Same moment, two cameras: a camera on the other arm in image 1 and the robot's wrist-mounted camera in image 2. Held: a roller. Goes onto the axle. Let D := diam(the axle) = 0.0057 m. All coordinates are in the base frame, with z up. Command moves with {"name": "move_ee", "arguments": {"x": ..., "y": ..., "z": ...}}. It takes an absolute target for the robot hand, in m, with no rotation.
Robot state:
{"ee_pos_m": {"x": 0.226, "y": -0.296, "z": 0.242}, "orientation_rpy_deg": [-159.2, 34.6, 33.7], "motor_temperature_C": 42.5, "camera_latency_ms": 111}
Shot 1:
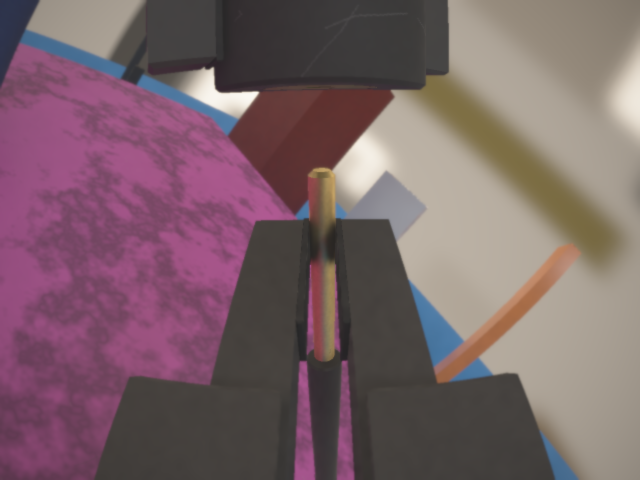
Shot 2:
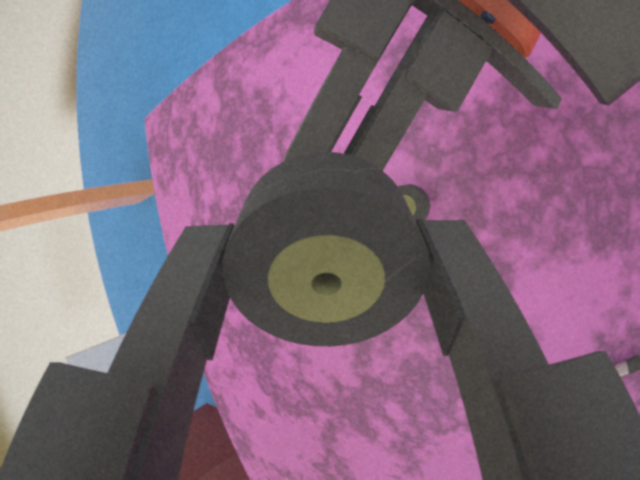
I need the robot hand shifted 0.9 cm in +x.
{"name": "move_ee", "arguments": {"x": 0.235, "y": -0.296, "z": 0.242}}
